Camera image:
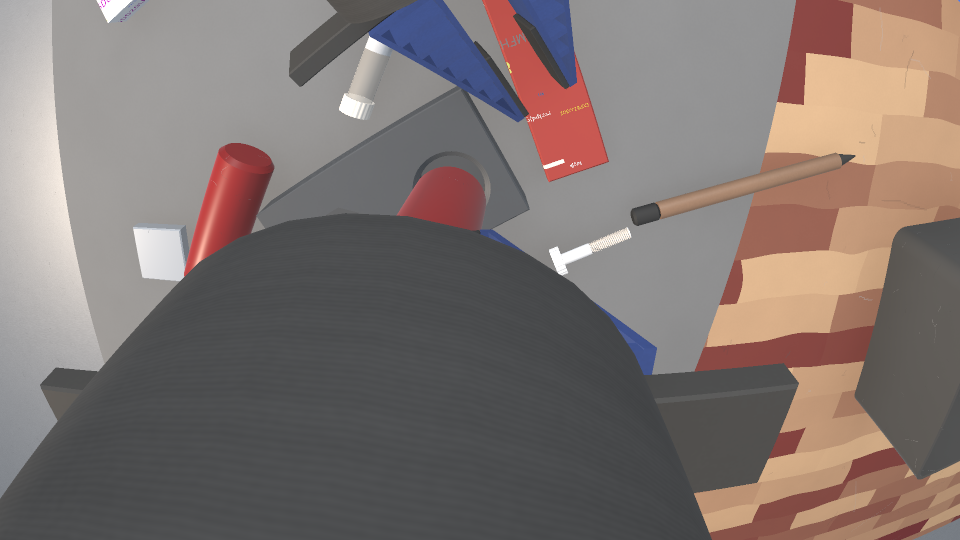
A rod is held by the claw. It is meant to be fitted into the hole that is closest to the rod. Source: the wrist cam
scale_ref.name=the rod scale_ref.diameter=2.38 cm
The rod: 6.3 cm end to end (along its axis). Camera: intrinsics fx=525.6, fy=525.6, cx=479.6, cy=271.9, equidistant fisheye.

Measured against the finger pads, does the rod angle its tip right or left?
right

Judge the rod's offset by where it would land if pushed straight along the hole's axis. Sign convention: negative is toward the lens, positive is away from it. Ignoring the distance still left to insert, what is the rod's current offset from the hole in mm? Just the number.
-2.9

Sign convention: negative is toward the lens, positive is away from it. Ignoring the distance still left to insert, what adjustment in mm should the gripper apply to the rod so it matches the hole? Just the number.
2.9

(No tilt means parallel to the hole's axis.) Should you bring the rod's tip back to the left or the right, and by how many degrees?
The left, 5.4°

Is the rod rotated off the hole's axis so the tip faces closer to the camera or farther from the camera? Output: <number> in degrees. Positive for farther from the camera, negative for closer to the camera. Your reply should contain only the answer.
-1.5

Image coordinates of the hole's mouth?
(451, 189)

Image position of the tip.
(449, 200)

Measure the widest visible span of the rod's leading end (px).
61

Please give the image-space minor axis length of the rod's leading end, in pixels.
57

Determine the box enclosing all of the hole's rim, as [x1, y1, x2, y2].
[418, 157, 484, 220]

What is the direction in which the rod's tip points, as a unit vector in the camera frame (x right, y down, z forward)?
[0.08, -0.46, 0.89]

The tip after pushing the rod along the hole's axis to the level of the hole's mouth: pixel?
(451, 181)

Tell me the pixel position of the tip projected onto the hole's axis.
(449, 208)
